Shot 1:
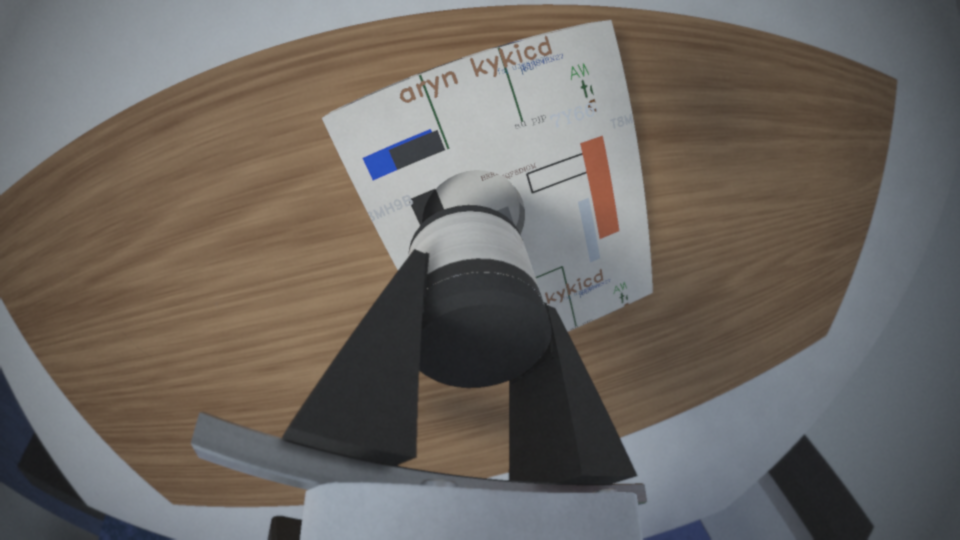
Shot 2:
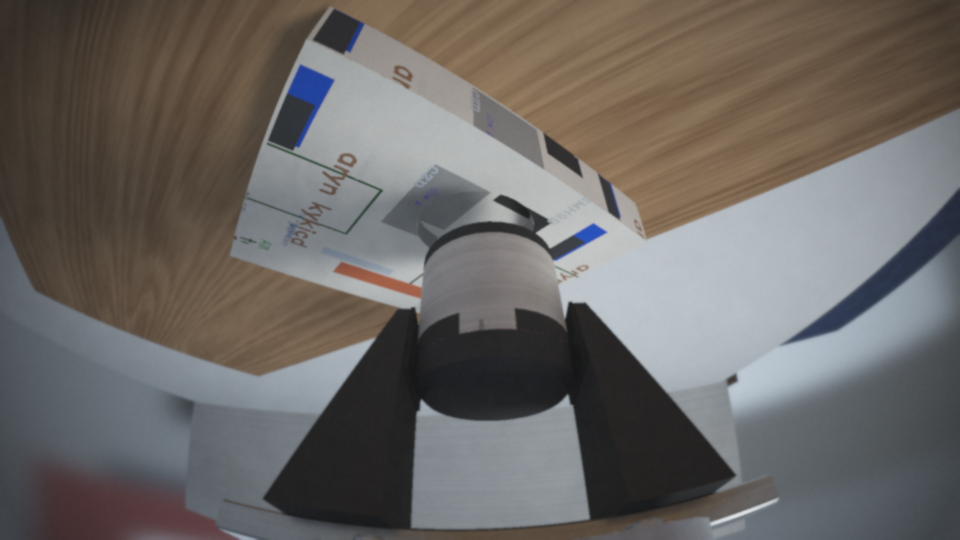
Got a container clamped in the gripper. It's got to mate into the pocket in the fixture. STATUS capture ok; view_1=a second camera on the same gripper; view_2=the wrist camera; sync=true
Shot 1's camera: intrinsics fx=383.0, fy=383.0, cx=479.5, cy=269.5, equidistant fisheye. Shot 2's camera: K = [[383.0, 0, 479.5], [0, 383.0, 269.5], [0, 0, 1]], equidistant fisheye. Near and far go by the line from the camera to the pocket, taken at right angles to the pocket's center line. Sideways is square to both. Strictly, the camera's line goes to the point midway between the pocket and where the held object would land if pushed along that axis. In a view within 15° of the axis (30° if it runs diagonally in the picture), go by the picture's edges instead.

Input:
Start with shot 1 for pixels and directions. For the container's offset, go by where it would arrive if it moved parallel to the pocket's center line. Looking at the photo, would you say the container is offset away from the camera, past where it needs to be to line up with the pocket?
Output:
Yes
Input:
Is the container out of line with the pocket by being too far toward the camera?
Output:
No
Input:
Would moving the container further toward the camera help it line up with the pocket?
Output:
Yes
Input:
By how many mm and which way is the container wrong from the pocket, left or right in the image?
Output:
6 mm left
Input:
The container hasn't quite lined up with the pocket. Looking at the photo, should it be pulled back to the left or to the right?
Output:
It should be pulled back to the right.
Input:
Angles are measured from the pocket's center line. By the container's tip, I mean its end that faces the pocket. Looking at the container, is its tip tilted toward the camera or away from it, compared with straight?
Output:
toward
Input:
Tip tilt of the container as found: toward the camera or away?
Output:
As found, the tip is tilted 6° toward the camera.
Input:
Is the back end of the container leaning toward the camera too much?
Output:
No
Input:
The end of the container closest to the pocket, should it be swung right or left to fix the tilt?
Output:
It should be swung left.
